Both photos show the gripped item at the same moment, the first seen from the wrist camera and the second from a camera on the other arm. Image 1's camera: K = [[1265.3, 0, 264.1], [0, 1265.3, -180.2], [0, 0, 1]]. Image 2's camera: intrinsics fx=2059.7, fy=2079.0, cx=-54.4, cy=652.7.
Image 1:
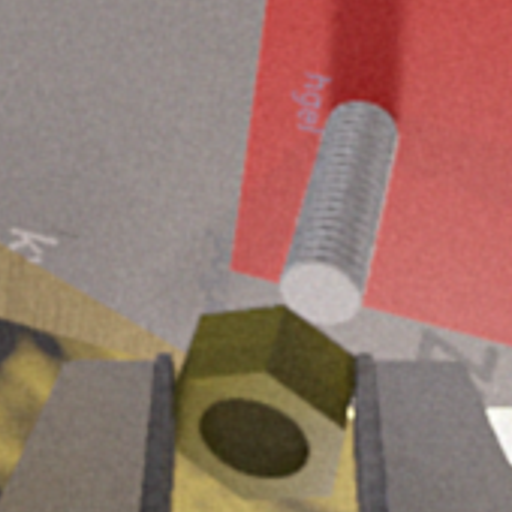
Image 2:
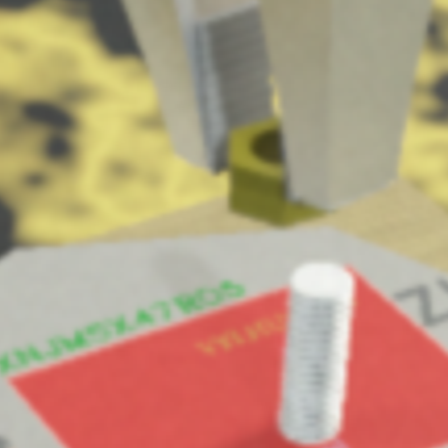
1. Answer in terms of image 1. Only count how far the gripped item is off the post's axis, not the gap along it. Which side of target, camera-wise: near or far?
Near.

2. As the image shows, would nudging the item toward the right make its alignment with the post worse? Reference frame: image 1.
No

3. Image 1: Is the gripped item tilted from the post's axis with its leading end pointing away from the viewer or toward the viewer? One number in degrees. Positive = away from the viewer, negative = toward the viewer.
-0.1
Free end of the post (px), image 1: (320, 294)
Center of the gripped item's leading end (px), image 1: (275, 364)
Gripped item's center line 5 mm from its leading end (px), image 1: (254, 437)
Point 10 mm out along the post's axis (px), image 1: (288, 417)
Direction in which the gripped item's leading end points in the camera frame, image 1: [0.24, -0.44, 0.86]
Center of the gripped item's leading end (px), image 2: (281, 197)
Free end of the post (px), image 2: (321, 279)
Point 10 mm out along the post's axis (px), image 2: (329, 186)
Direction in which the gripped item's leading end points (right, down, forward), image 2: [0.05, 0.72, 0.69]
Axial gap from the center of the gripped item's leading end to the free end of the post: 11.4 mm
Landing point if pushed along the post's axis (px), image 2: (273, 304)
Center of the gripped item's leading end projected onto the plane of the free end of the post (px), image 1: (314, 226)

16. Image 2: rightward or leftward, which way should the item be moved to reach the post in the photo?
rightward
